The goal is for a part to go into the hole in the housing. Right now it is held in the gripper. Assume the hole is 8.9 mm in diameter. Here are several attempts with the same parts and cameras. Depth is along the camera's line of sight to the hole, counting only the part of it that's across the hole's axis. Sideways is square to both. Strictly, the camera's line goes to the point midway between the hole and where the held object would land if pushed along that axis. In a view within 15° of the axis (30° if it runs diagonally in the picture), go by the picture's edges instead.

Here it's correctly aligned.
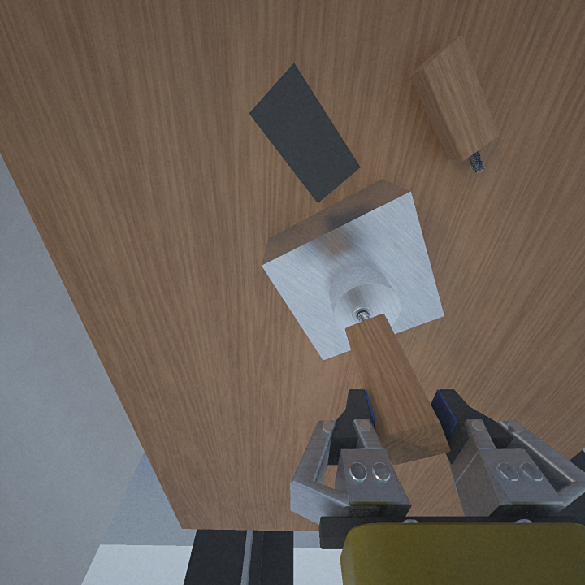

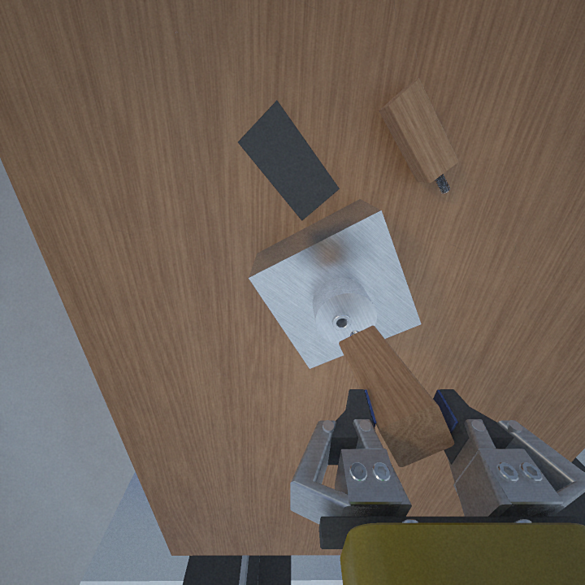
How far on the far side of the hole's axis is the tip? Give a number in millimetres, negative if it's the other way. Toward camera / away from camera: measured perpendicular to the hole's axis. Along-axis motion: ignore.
5.9

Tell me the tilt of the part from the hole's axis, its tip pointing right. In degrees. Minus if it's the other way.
-6
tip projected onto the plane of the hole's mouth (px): (351, 326)

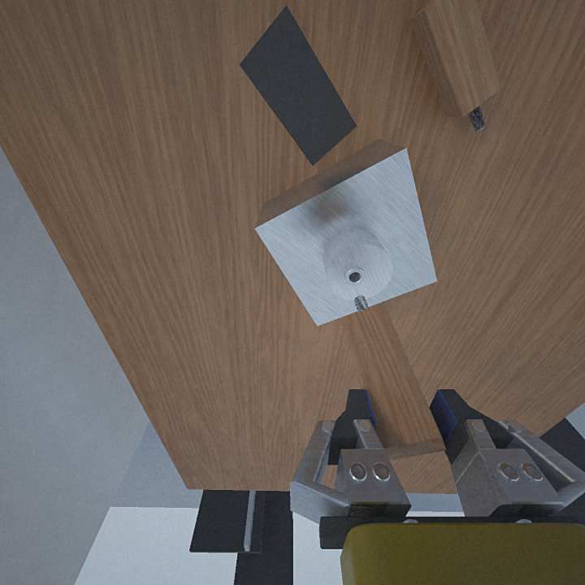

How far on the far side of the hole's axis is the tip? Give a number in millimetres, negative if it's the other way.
4.7
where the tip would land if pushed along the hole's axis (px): (354, 283)

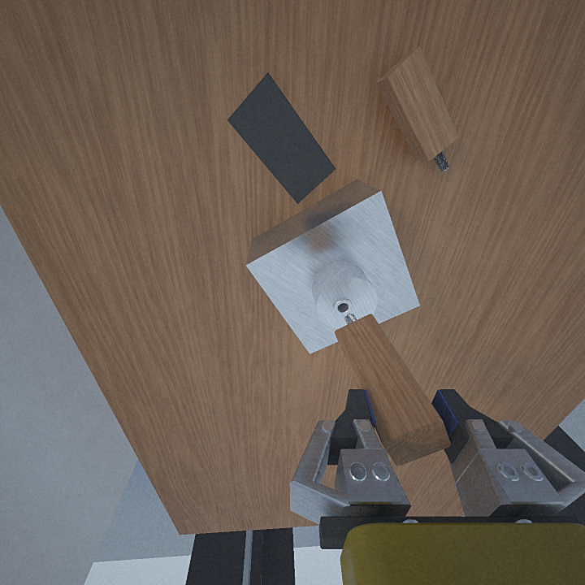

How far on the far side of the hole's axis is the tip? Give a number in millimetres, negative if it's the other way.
-1.3

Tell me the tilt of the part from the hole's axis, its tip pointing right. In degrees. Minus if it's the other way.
-4
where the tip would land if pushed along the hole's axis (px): (344, 306)

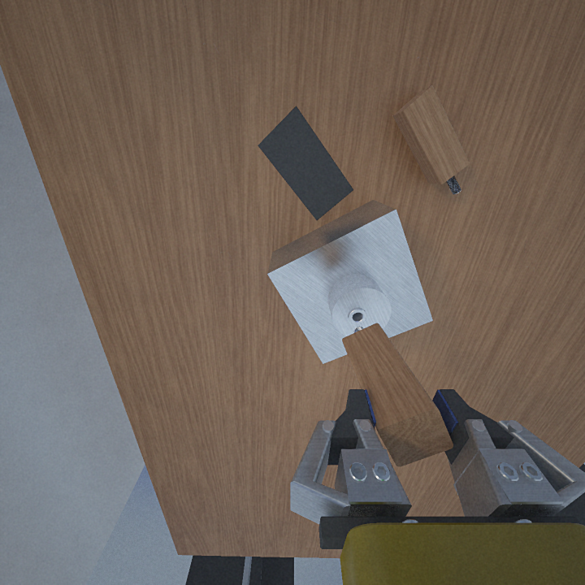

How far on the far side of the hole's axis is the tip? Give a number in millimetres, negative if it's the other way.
-1.7

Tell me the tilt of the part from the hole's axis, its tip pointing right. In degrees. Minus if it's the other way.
-3
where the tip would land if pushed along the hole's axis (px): (353, 317)
